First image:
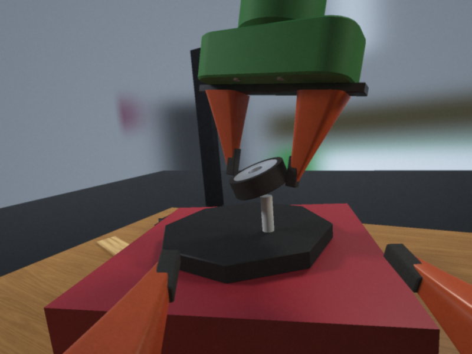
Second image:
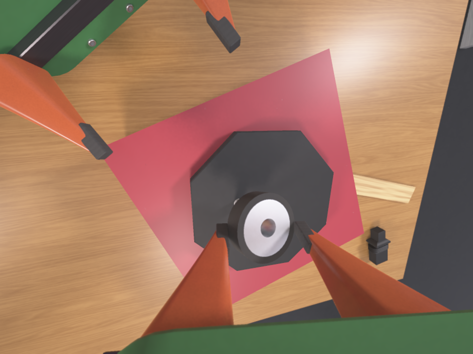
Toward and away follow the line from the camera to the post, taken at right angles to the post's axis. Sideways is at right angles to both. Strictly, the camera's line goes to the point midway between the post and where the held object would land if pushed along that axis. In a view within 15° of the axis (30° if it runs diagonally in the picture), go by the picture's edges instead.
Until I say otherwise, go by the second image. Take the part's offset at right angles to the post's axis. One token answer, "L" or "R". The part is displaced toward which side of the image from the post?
R

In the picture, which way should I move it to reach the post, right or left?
left

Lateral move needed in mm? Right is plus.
-2 mm

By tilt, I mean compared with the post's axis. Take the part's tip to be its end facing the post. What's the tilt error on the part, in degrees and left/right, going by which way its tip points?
20° left

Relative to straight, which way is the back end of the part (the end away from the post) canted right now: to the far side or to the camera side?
Camera side
